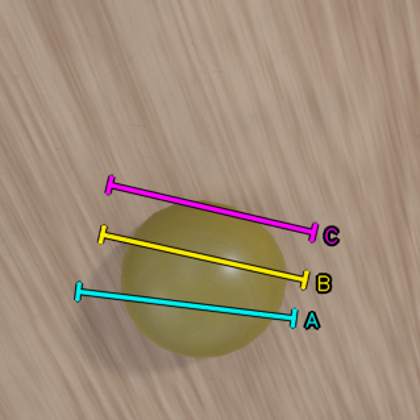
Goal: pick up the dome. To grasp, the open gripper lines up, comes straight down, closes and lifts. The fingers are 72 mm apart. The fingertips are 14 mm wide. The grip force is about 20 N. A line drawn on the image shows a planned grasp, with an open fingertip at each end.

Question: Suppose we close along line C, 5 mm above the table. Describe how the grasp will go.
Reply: It slips out as the fingers close.
